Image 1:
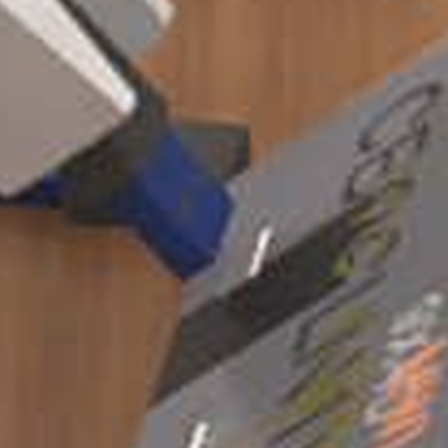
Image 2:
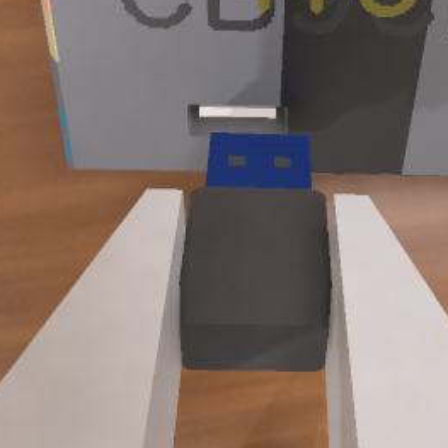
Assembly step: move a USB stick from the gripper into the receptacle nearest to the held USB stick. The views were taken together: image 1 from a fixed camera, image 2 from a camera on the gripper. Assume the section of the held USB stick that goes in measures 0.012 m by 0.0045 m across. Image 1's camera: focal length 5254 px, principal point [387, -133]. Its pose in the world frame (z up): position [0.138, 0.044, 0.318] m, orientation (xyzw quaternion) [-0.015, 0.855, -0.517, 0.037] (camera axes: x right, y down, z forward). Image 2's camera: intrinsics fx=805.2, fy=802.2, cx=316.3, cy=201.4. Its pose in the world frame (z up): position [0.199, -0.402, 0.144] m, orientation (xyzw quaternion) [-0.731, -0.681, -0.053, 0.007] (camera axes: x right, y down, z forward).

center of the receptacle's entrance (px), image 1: [247, 252]
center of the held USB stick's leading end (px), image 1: [209, 244]
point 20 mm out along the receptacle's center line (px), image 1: [117, 112]
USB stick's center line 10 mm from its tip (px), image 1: [144, 173]
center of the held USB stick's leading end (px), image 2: [259, 147]
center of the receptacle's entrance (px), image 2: [237, 121]
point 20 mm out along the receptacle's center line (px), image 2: [234, 229]
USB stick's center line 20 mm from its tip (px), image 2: [256, 262]
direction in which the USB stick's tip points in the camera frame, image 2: [-0.04, -0.66, 0.75]
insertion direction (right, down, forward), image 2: [-0.06, -0.66, 0.75]
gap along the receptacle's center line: 4.0 mm
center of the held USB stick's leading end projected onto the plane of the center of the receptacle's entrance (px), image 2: [259, 128]
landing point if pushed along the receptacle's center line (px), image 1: [235, 271]
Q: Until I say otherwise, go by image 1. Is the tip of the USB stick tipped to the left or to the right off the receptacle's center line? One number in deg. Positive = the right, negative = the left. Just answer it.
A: -1
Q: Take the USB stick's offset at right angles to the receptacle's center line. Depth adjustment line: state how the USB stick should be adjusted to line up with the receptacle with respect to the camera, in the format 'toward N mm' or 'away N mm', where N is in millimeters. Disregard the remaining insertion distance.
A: away 2.0 mm
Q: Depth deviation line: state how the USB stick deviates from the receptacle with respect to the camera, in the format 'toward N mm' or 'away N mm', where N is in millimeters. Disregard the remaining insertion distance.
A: toward 2.0 mm
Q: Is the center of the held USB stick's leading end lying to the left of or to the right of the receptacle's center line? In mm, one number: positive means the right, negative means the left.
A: -2.2
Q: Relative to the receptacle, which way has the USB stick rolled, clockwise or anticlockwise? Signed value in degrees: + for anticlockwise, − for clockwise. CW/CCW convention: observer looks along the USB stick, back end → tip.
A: 0
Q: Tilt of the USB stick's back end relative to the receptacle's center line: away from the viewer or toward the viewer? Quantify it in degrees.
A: 1 deg away
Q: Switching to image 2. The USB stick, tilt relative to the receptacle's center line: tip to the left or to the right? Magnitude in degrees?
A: 1 deg right
